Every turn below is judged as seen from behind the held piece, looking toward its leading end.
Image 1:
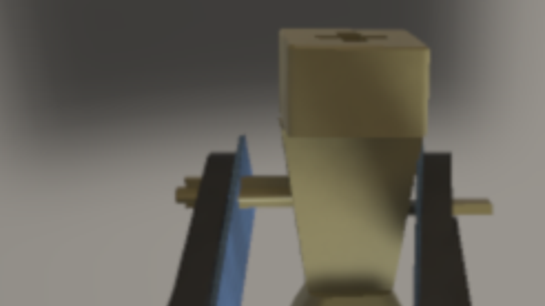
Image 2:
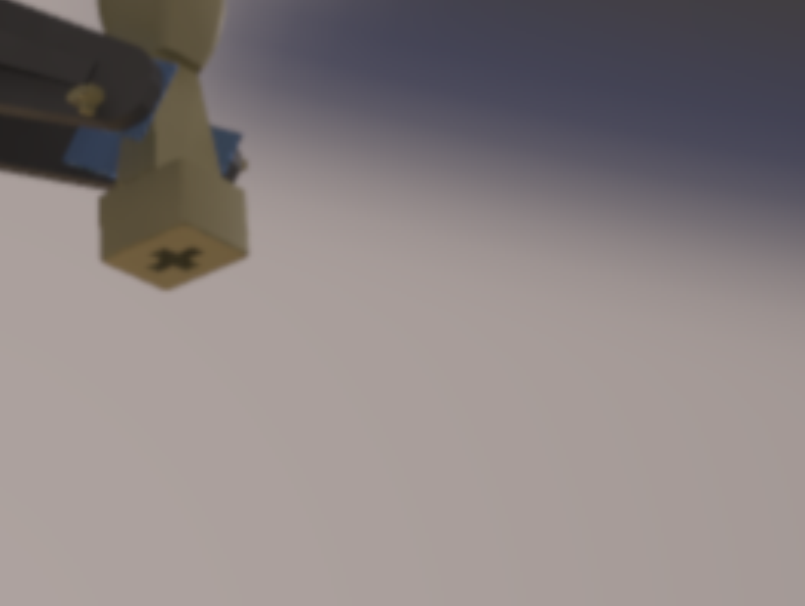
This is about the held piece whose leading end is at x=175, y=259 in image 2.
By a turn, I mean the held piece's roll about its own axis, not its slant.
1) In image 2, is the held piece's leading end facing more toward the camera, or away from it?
toward
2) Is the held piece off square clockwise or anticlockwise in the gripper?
clockwise
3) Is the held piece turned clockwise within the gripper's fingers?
yes
